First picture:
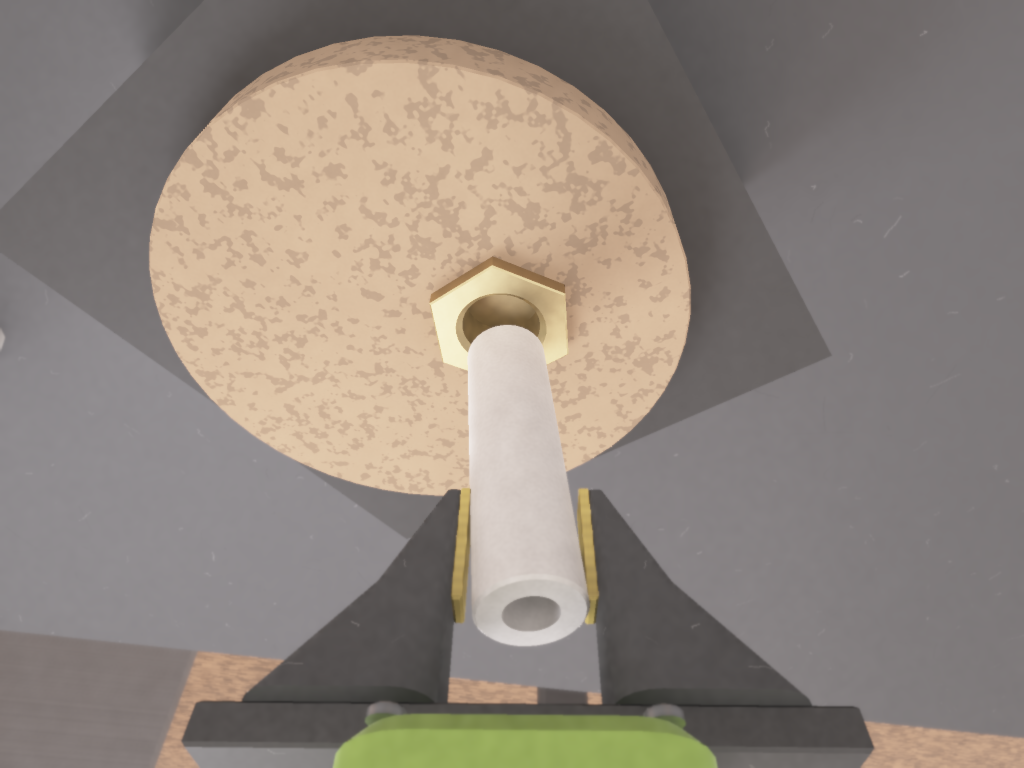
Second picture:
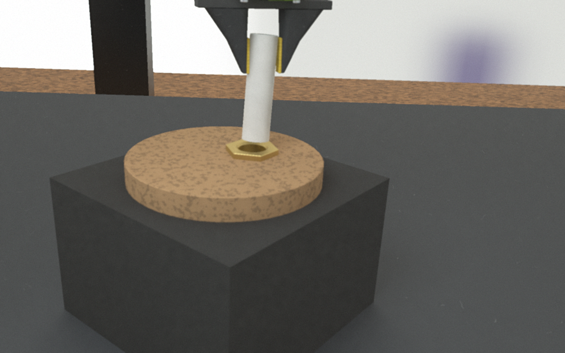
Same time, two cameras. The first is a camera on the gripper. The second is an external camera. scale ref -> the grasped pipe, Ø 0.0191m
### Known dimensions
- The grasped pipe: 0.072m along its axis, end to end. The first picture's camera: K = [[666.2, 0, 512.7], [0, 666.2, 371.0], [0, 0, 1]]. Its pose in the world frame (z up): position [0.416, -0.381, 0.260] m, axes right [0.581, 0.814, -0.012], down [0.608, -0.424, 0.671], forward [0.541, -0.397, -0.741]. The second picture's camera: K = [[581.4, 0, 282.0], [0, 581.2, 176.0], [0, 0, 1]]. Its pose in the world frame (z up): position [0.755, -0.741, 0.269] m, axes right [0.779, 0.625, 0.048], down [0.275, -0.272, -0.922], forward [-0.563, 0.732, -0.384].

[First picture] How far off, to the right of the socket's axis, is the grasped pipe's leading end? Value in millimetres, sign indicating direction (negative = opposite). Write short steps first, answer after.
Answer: Leading end at (506, 357), socket at (501, 330)
Gap along the axis ≈ 6.6 mm
Pushed straight in, it lands at (506, 340)
Its miss has a component of 6.0 px to the right
Scale that way ≈ 3.93 px/mm
Offset = 6.0 / 3.93 = 1.5 mm
=> 1.5
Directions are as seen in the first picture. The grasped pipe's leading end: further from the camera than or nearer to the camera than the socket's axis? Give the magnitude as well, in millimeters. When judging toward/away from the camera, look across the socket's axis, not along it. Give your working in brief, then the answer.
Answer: The first picture: leading end at (506, 357), socket at (501, 330)
The second picture: leading end at (255, 139), socket at (252, 146)
Let g be the gap along the axis, d the offset away from the first picture's camera, and s the offset to the right in the first picture
s ≈ 1.5 mm
In the first picture it looks 6.7 mm out along the axis: 0.63 g + 0.78 d - 0.01 s = 6.7
In the second picture it looks 5.2 mm out along the axis: 0.94 g - 0.33 d + 0.07 s = 5.2
Solving: g = 6.6 mm, d = 3.3 mm
=> Further, 3.3 mm
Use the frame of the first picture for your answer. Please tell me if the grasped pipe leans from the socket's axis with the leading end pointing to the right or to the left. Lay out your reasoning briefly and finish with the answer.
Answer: Leading end at (506, 357)
50 mm back along its center line: (521, 509)
If it were straight, that would be at (501, 527)
The difference has a component of 19.0 px to the right
At about 5.25 px/mm, that's 19.0 / 5.25 = 3.6 mm
Its rear end leans asin(3.6 / 50) = 4° that way, so its leading end points to the left
=> Left
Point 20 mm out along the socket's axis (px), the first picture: (498, 384)
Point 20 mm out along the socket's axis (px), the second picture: (252, 119)
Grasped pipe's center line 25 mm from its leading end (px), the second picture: (258, 104)
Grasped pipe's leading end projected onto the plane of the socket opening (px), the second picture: (255, 148)
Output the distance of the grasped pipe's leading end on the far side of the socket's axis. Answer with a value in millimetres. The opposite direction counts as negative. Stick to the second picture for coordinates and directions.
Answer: -2.9
